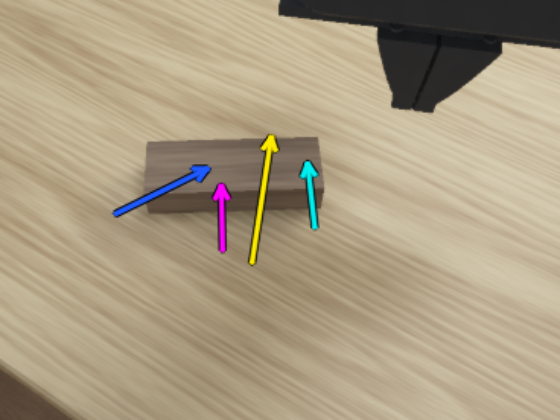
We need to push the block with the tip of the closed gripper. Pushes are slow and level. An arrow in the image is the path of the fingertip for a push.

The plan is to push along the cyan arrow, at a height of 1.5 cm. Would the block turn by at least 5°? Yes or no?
Yes

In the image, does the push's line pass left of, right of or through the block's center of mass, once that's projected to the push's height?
Right of it

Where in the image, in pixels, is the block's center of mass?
[234, 175]

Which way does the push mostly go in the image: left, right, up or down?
up

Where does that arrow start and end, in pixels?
From [314, 227] to [307, 163]
